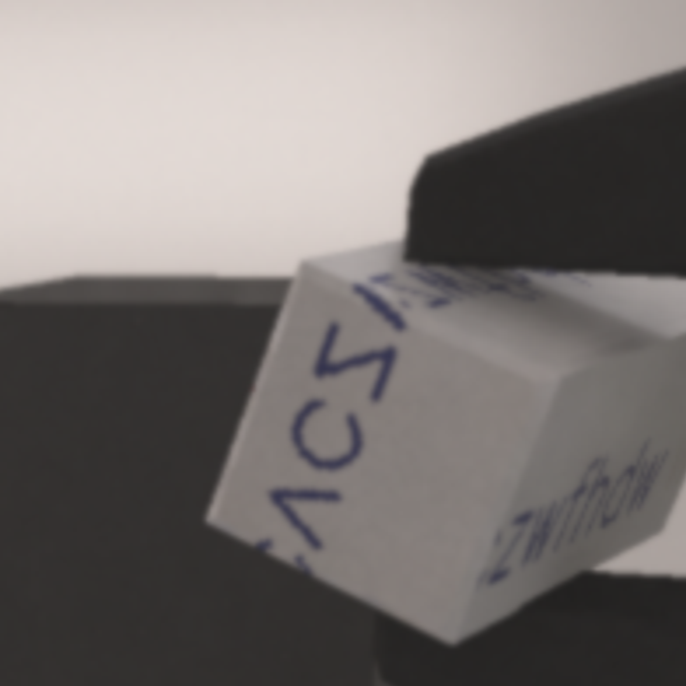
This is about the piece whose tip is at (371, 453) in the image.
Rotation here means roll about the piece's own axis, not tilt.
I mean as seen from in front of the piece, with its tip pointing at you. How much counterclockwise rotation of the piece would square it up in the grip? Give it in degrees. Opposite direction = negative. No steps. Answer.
17

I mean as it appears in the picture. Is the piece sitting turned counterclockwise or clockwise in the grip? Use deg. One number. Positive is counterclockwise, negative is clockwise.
-17

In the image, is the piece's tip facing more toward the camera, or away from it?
toward

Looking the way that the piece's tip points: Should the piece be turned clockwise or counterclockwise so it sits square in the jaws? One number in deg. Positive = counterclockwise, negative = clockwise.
-17

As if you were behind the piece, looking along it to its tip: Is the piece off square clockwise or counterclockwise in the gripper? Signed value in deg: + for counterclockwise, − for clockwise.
17
